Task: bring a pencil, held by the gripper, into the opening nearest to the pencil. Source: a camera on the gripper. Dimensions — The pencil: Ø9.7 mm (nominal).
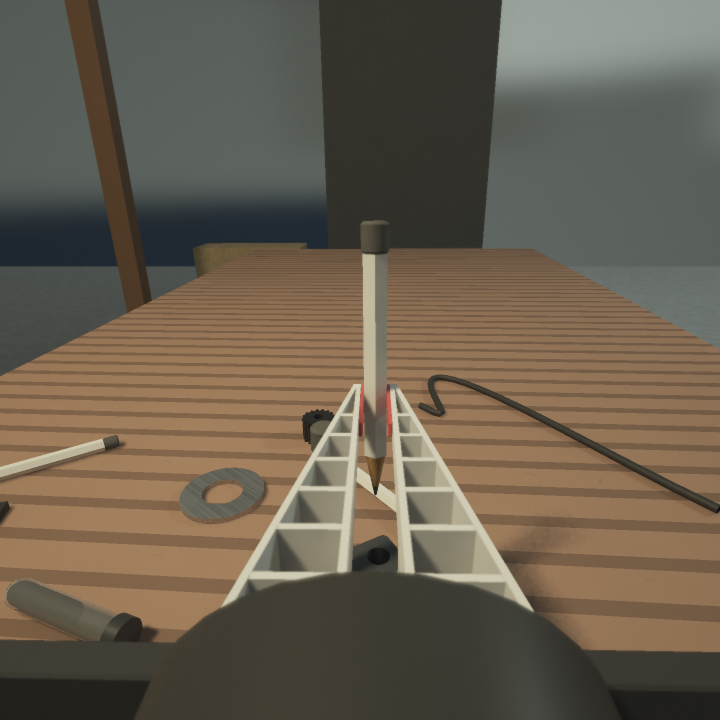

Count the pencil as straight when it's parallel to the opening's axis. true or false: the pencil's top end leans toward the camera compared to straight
false
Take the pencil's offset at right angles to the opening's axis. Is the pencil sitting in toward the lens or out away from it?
in
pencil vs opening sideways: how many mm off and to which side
1.2 mm, left
